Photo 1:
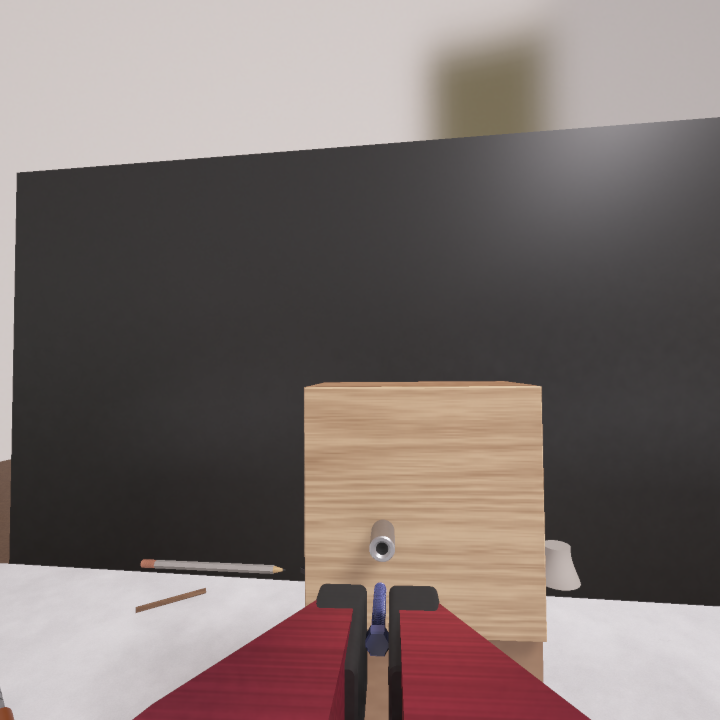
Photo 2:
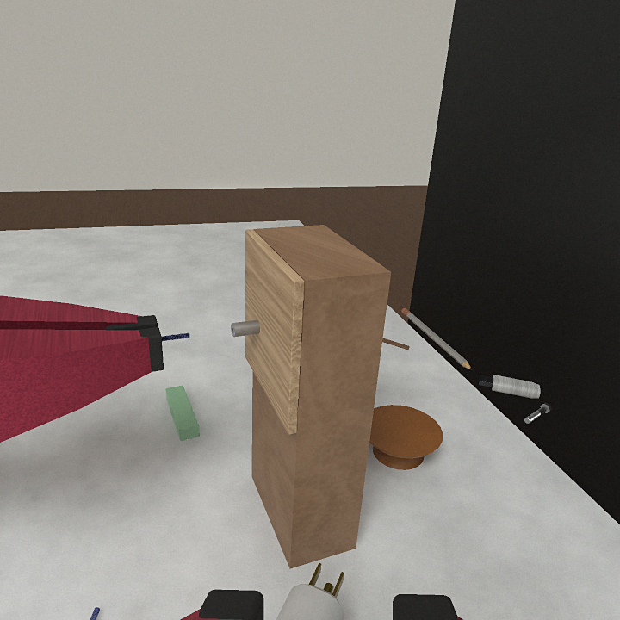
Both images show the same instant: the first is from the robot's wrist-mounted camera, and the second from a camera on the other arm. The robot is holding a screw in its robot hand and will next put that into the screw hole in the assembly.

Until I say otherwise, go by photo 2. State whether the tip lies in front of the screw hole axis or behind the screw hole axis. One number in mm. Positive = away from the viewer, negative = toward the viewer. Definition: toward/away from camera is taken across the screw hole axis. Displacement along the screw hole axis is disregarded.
-0.2
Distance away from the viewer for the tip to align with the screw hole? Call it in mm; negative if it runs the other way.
0.2
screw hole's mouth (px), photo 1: (382, 549)
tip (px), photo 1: (380, 588)
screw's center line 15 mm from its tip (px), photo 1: (378, 624)
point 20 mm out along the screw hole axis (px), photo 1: (380, 583)
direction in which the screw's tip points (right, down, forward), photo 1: [0.06, 0.04, 1.00]
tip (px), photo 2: (189, 335)
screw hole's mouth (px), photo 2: (232, 330)
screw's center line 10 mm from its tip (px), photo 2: (169, 337)
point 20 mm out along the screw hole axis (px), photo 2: (195, 335)
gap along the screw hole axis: 22.9 mm
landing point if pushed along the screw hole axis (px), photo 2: (232, 329)
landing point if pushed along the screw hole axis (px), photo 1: (382, 548)
